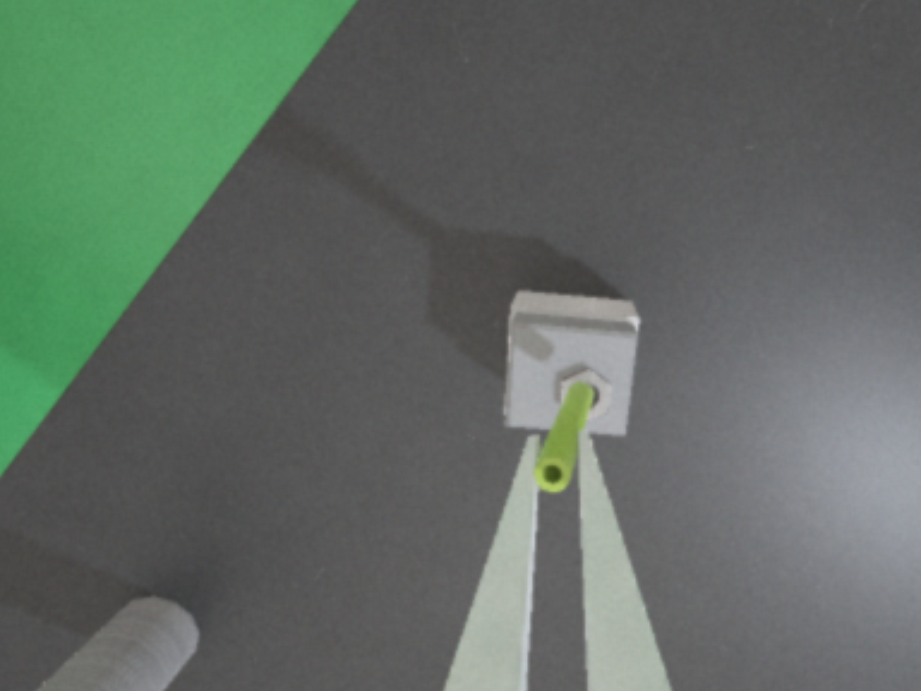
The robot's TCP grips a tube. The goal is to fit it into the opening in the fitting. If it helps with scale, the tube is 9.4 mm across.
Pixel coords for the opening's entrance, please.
[585, 397]
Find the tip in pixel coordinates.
[580, 394]
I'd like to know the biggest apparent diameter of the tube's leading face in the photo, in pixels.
26
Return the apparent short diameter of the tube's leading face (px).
25
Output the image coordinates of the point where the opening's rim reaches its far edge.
[586, 410]
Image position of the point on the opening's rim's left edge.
[572, 397]
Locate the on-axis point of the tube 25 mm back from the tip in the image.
[573, 415]
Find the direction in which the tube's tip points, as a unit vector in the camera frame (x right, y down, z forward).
[0.10, -0.25, 0.96]
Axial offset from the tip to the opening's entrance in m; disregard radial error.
Hard to tell from this far: roughly 0.012 to 0.038 m. A closer look would settle it.
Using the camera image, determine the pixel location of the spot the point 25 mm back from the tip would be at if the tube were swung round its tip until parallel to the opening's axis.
[581, 419]
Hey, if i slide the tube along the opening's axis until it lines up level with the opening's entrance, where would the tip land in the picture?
[579, 381]
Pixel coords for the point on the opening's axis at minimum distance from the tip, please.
[586, 411]
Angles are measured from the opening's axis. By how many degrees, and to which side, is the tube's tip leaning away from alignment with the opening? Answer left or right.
6 degrees, right
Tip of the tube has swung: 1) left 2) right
2
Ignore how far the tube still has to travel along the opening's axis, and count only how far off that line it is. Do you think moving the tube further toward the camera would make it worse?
Yes
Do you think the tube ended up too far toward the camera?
Yes
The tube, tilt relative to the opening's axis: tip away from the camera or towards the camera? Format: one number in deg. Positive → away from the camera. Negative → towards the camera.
3
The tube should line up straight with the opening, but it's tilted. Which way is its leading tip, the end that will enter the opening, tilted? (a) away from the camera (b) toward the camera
a
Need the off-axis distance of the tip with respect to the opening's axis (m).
0.007
